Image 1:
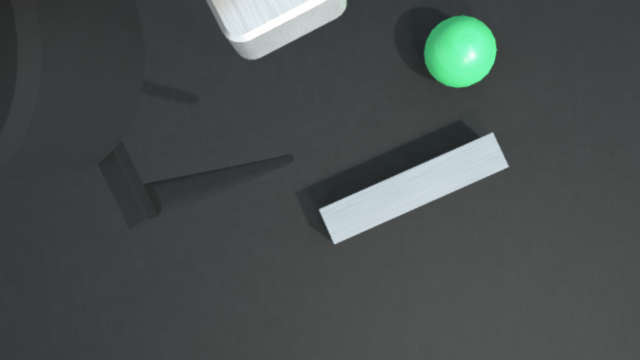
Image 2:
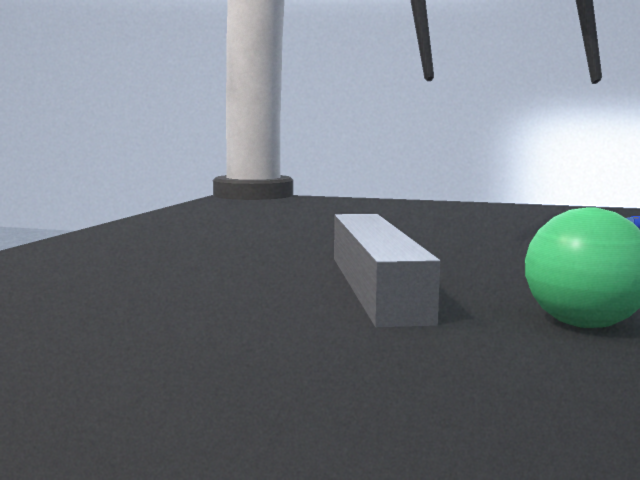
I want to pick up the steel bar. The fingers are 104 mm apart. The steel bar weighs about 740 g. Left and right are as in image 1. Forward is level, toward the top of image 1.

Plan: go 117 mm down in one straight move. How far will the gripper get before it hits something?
About 107 mm
